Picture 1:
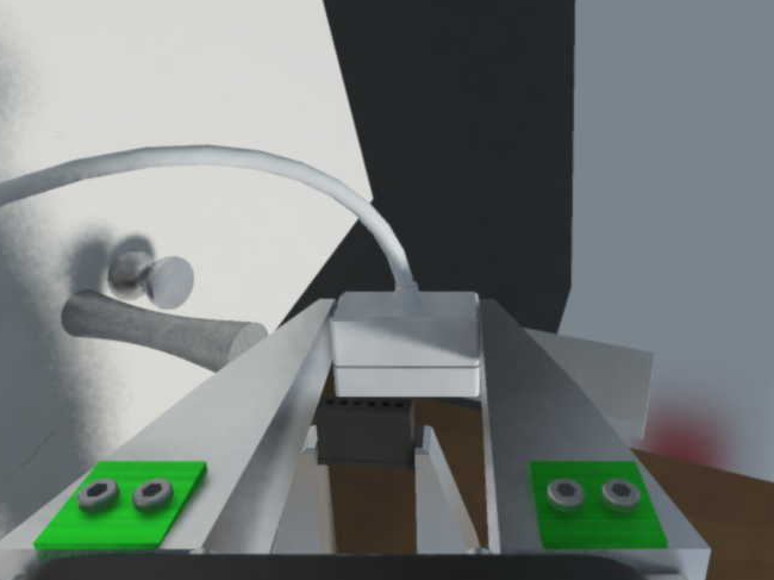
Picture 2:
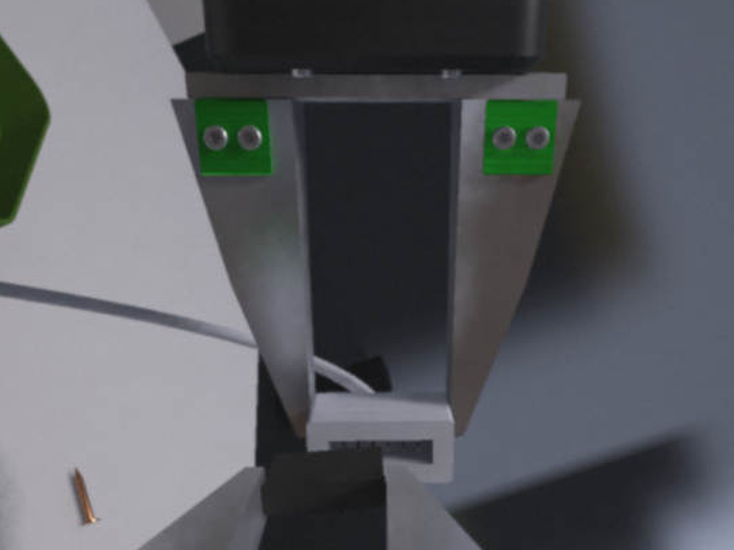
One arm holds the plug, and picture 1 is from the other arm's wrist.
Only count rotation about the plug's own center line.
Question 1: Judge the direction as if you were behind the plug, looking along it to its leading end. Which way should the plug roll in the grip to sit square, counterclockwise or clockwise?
Clockwise

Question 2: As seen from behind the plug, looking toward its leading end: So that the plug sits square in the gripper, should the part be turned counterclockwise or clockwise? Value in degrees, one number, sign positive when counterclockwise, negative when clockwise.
-4

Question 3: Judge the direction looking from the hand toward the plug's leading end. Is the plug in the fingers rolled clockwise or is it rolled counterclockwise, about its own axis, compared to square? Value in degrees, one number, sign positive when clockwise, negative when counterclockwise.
-4
